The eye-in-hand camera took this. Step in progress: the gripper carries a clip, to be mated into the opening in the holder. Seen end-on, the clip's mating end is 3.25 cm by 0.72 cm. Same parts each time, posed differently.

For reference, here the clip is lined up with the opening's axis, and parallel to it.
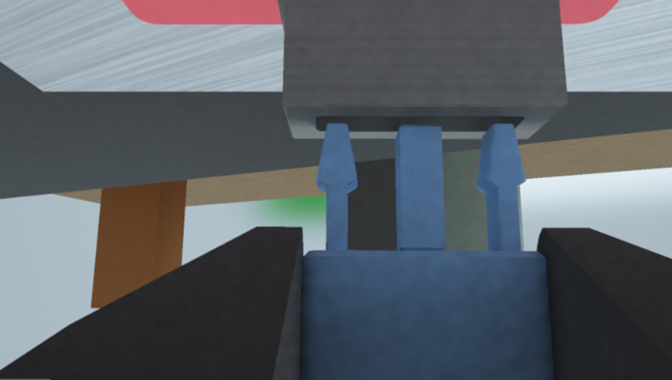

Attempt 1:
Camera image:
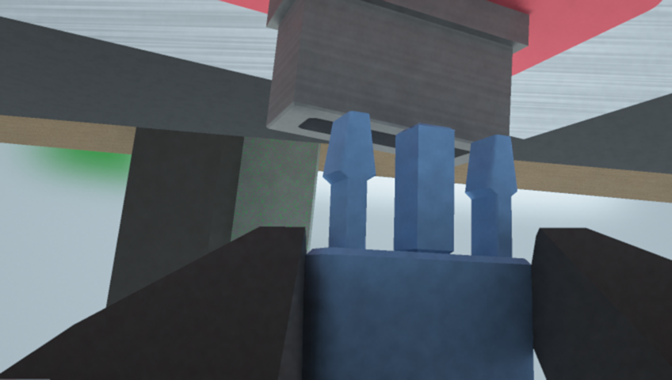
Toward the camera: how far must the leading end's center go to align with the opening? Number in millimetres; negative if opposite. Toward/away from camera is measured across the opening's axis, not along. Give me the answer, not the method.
-13.2

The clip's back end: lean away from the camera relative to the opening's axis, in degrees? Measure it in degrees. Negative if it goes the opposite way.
2

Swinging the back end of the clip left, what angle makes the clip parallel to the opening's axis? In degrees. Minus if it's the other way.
3
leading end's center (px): (424, 129)
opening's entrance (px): (386, 140)
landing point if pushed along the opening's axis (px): (425, 119)

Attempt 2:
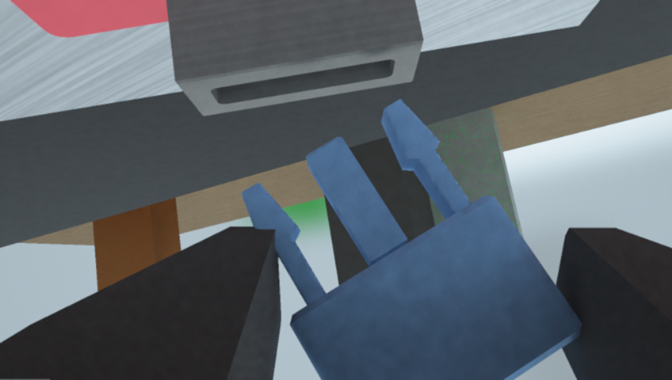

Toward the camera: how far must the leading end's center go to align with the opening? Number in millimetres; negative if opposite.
-8.0

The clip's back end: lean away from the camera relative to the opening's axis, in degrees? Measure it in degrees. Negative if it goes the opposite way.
-1

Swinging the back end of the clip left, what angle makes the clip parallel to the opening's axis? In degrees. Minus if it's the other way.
22
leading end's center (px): (323, 151)
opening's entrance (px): (304, 82)
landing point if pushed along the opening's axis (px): (308, 62)

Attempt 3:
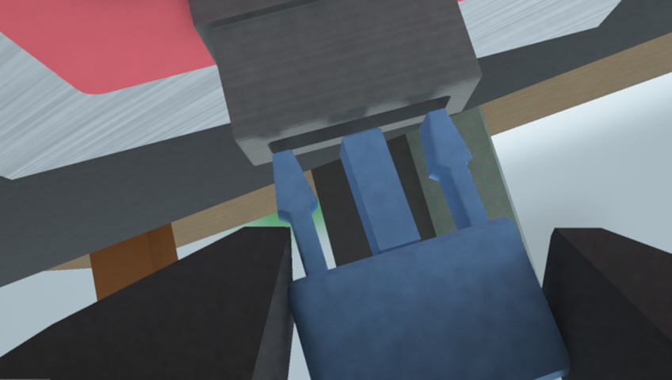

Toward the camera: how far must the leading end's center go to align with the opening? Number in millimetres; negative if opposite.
-6.8

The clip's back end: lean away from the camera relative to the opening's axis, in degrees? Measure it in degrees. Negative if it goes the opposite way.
-4

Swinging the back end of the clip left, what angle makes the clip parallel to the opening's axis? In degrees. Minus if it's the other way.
3
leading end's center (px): (358, 139)
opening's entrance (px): (359, 125)
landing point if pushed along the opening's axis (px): (351, 115)

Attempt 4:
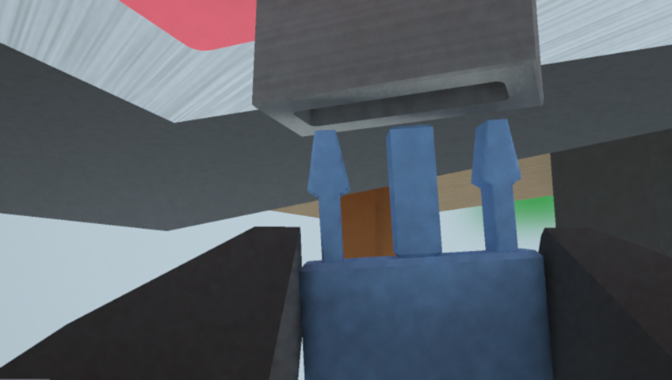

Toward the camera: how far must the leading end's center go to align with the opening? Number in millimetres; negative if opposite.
1.5

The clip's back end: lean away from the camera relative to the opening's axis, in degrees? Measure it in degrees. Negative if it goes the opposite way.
9

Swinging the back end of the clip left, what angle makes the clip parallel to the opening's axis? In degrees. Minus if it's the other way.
3
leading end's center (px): (408, 129)
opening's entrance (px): (396, 106)
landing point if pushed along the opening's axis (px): (407, 109)

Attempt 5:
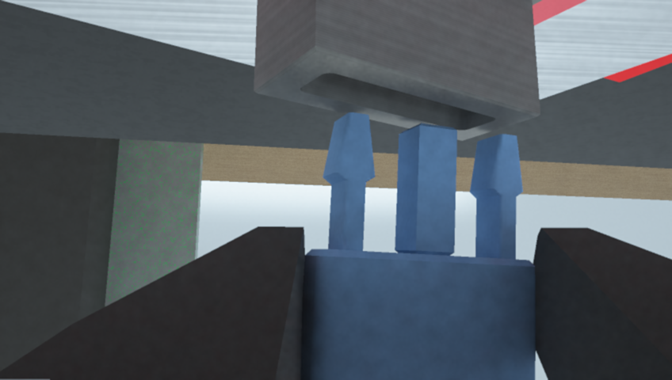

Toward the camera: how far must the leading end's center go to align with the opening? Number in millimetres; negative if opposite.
5.4

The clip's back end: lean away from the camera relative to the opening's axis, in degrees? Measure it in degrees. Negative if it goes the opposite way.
4

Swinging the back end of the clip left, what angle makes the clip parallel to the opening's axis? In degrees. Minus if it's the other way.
-3
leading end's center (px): (427, 129)
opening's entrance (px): (405, 105)
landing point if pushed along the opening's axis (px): (426, 116)

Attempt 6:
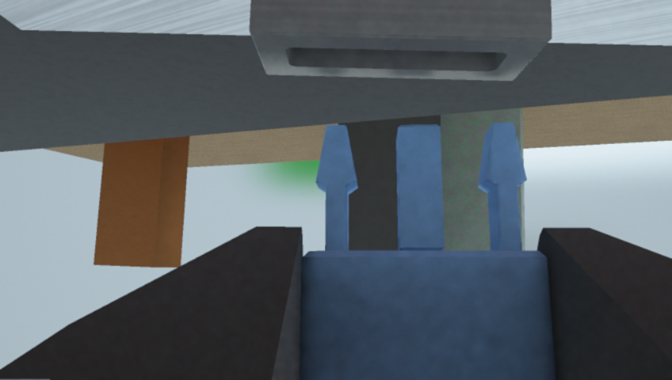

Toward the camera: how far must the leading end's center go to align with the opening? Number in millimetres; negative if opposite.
6.1

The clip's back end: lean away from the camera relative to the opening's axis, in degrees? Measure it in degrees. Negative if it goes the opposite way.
-3

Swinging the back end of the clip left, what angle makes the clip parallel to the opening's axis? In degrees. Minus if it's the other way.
2
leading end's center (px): (417, 130)
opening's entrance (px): (394, 60)
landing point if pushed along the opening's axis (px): (417, 73)

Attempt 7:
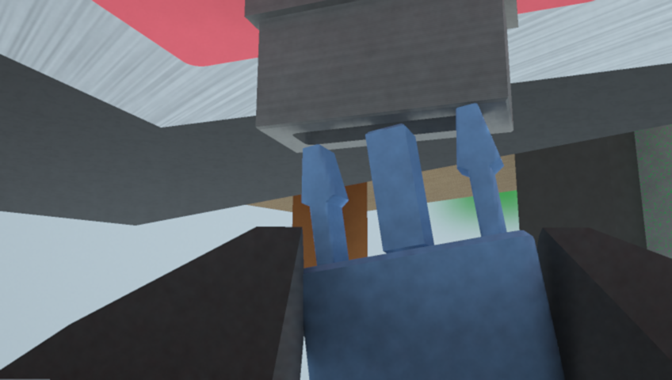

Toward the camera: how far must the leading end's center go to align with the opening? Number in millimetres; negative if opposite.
-5.7

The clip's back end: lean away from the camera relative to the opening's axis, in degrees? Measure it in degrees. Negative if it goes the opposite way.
-1

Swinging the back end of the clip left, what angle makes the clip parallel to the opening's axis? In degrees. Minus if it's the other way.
8
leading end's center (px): (390, 132)
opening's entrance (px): (385, 130)
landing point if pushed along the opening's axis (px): (390, 120)
